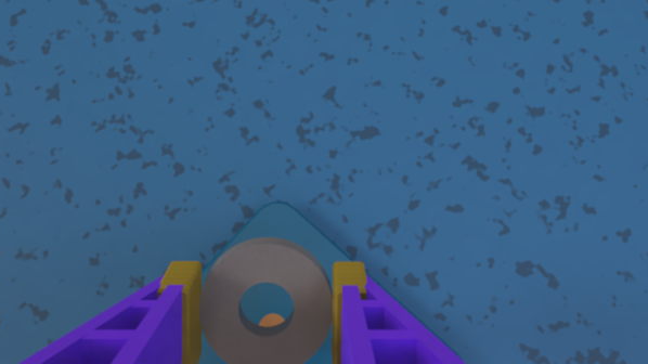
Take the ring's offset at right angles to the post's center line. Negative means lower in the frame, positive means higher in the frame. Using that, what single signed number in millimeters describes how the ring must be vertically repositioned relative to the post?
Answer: -3.6 mm

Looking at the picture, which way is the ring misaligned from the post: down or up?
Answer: Up

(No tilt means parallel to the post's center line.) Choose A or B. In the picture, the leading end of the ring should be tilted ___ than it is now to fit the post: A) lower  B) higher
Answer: A

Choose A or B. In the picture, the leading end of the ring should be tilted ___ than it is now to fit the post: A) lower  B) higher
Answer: A
